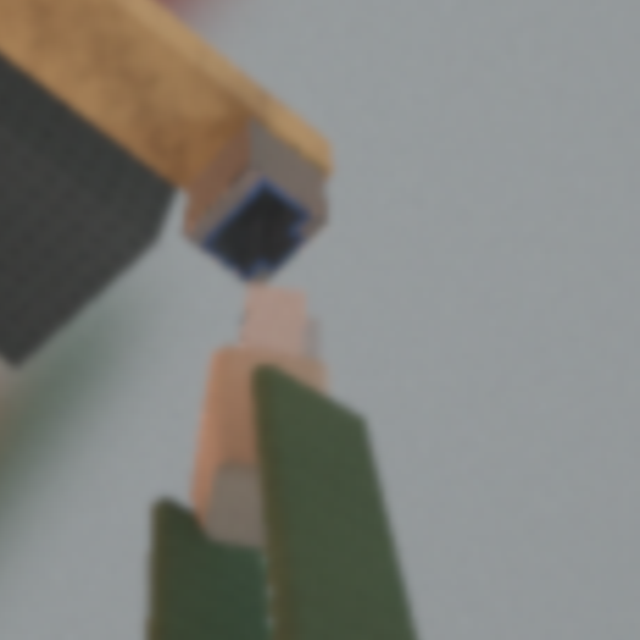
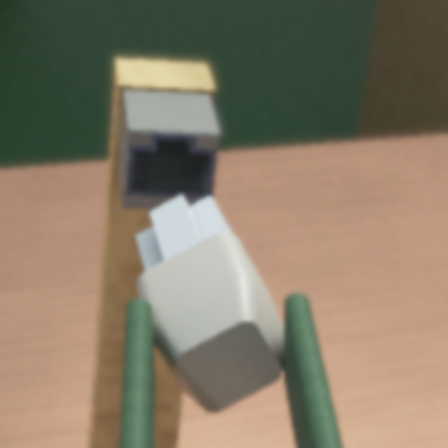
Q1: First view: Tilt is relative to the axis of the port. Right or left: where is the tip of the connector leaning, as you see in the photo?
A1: right
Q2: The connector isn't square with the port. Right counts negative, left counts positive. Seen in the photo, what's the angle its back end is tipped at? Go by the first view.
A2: 3°
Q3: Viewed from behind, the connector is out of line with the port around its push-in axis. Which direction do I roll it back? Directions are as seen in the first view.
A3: Clockwise
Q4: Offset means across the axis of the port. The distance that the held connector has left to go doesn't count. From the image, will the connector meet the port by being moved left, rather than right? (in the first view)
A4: Yes
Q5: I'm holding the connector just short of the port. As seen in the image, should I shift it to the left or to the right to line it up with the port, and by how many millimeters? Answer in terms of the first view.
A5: To the left, 2 mm
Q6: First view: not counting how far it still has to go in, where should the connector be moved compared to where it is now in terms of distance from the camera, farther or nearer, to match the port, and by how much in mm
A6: nearer, 1 mm
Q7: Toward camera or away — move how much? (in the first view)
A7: 1 mm toward the camera.
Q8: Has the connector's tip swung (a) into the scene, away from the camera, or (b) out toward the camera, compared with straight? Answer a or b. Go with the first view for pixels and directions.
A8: b
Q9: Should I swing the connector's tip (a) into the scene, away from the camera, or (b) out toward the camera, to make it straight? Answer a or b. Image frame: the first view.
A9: a
